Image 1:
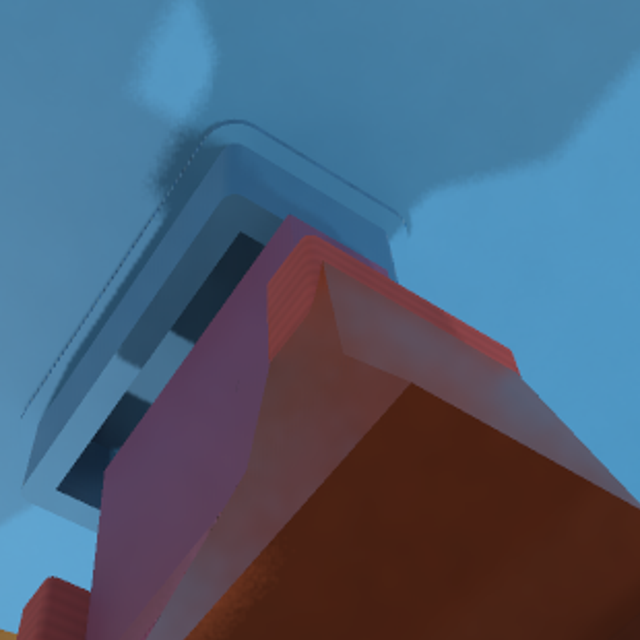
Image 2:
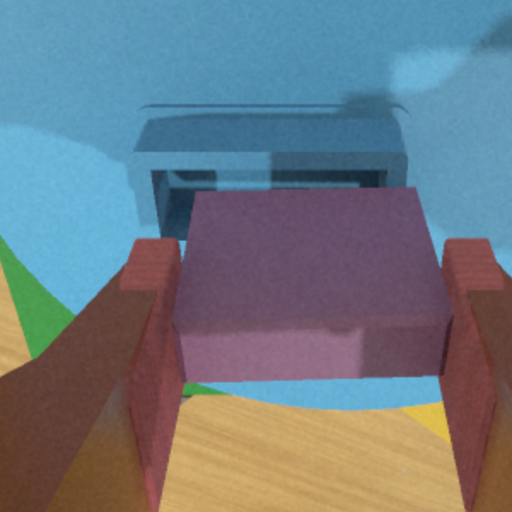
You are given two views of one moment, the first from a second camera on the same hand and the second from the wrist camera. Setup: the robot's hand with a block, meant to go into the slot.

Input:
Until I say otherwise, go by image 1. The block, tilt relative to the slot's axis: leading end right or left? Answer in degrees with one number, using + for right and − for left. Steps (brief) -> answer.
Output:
Leading end at [238, 369]
10 mm back along its center line: [241, 431]
If it were straight, that would be at [237, 433]
The difference has a component of 4.0 px right
At about 11.2 px/mm, that's 4.0 / 11.2 = 0.4 mm
Its rear end leans asin(0.4 / 10) = 2° that way, so its leading end points left
Answer: -2

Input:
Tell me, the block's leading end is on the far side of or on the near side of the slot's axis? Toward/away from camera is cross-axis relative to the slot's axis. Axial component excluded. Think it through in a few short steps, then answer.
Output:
Image 1: leading end at [238, 369], slot at [199, 400]
Image 2: leading end at [306, 214], slot at [270, 206]
Let g be the gap along the axis, d the offset away from image 1's camera, and s the offset to the right in image 1
s ≈ 3.7 mm
In image 1 it looks -3.2 mm out along the axis: 0.59 g + 0.81 d - 0.02 s = -3.2
In image 2 it looks 5.8 mm across the axis (right is positive): -0.8 d + 0.59 s = 5.8
Solving: g = 0.9 mm, d = -4.5 mm
Answer: Near side

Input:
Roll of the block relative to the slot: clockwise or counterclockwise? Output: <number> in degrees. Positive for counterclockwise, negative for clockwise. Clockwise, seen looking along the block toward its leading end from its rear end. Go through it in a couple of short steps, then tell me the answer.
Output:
Across its leading end, its midline runs from [199, 349] to [276, 389]
Matched to the slot, that would run from [199, 349] to [276, 389]
So it's rolled about 0°
Answer: 0

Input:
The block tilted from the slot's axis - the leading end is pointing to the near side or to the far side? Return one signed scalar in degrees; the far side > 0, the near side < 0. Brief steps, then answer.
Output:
If it were straight, the block would be seen about 34° from end-on
It's seen about 33° from end-on
Its rear end leans 34 - 33 = 1° to the near side, so its leading end points to the far side
Answer: 1
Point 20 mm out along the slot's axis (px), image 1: [190, 540]
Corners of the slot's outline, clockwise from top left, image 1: [240, 231], [361, 300], [165, 540], [55, 489]
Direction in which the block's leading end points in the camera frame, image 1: [-0.04, -0.53, 0.84]
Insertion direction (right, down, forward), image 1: [0.00, -0.55, 0.83]
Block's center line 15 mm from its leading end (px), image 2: [309, 276]
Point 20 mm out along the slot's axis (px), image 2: [262, 288]
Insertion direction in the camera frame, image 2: [0.00, -0.55, 0.83]
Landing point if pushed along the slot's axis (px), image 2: [306, 211]
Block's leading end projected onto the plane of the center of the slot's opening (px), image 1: [238, 365]
